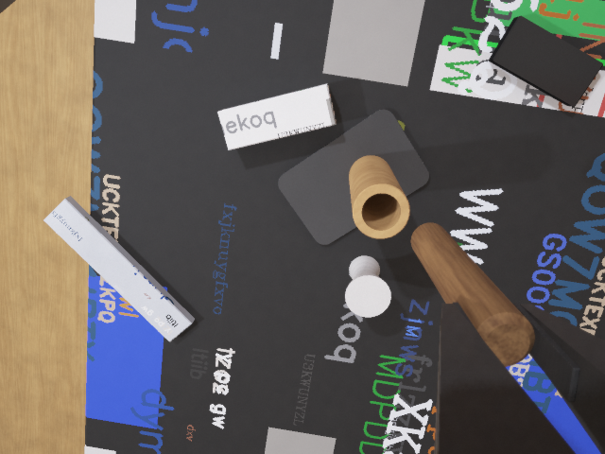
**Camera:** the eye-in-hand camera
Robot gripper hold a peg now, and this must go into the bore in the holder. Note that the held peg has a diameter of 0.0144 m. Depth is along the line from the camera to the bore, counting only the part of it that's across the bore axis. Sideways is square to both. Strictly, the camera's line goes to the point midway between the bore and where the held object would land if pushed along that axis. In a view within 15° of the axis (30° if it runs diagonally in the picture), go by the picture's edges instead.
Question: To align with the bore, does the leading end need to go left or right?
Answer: left
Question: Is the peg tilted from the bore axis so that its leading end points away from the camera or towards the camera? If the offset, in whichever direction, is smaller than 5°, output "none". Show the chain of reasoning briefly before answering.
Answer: Leading end at (428, 238)
50 mm back along its center line: (464, 287)
If it were straight, that would be at (456, 291)
The difference has a component of 1.4 px towards the camera
At about 3.04 px/mm, that's 1.4 / 3.04 = 0.5 mm
Its tail end leans asin(0.5 / 50) = 1° that way, so its leading end points away from the camera
So: none
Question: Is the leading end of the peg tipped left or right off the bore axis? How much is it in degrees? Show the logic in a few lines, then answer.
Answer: Leading end at (428, 238)
50 mm back along its center line: (464, 287)
If it were straight, that would be at (456, 291)
The difference has a component of 9.1 px right
At about 3.41 px/mm, that's 9.1 / 3.41 = 2.7 mm
Its tail end leans asin(2.7 / 50) = 3° that way, so its leading end points left
So: 3° left
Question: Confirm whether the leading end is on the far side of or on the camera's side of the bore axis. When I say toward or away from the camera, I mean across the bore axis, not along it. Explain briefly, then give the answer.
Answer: Leading end at (428, 238), bore at (381, 212)
Gap along the axis ≈ 11.6 mm
Pushed straight in, it lands at (423, 230)
Its miss has a component of 32.8 px away from the camera
Scale that way ≈ 2.29 px/mm
Offset = 32.8 / 2.29 = 14.3 mm
So: far side
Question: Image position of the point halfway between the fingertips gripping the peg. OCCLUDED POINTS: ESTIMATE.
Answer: (483, 315)
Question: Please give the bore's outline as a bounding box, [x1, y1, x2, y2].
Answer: [361, 193, 400, 230]
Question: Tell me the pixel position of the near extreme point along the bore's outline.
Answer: (373, 194)
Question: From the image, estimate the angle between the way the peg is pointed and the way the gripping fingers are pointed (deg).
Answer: 0
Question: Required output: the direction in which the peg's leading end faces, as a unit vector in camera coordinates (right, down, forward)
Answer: [0.01, -0.26, 0.96]
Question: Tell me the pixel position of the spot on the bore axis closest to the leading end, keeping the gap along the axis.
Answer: (383, 220)
